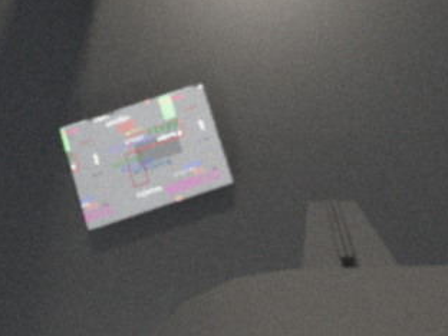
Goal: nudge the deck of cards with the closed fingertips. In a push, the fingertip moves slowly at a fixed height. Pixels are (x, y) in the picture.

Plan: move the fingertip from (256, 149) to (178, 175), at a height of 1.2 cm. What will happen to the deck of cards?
It slides, and turns clockwise by about 25° (seen from above).
